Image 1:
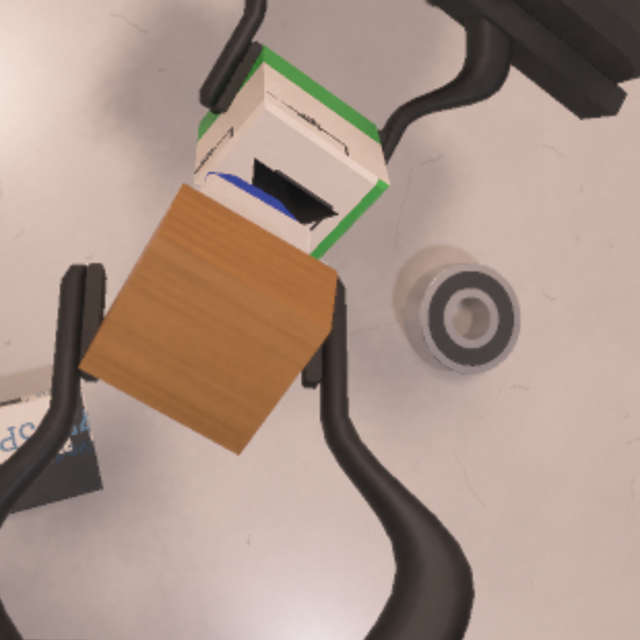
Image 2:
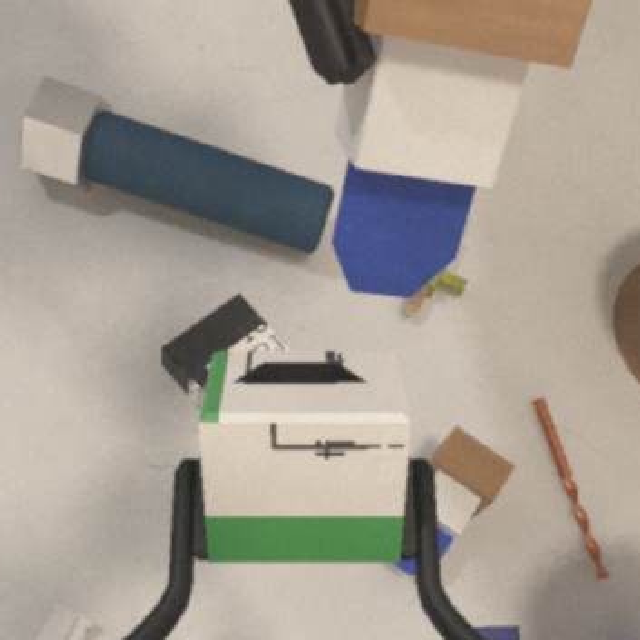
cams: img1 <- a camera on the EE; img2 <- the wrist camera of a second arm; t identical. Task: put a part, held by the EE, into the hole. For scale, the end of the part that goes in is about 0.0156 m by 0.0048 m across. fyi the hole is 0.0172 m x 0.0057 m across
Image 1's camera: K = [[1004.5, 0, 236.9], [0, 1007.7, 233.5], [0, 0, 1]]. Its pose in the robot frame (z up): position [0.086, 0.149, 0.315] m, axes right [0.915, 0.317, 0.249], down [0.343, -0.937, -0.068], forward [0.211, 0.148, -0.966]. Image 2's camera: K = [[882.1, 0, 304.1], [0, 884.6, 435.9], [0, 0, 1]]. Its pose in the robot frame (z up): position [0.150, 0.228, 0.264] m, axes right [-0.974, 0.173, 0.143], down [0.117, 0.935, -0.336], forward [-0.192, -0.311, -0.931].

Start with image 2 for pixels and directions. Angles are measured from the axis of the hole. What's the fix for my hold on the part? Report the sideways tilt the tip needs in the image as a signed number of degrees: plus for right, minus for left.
11°
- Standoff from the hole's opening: 13.1 mm
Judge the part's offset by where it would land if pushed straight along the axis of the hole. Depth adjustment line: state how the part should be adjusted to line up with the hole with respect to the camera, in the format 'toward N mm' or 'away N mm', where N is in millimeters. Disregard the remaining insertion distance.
away 3.3 mm
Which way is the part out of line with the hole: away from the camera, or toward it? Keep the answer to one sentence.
It is out of line toward the camera.
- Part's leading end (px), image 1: [252, 193]
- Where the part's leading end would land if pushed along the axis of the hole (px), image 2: [374, 384]
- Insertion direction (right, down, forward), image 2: [0.00, 0.85, 0.52]
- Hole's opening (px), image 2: [300, 371]
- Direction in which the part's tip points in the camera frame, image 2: [-0.18, 0.83, 0.52]
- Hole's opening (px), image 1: [286, 199]
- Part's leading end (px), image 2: [378, 291]
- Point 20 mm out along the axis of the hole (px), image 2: [299, 228]
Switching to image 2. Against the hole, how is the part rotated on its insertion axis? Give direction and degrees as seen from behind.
Anticlockwise 8°
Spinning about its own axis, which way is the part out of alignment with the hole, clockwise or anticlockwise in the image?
It's out anticlockwise.
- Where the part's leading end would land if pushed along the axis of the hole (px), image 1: [252, 152]
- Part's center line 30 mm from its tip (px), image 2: [441, 33]
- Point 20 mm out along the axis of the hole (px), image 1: [290, 267]
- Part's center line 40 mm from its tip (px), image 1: [206, 331]
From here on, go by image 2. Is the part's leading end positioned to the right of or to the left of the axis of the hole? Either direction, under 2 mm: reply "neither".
Right
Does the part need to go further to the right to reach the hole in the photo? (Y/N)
N
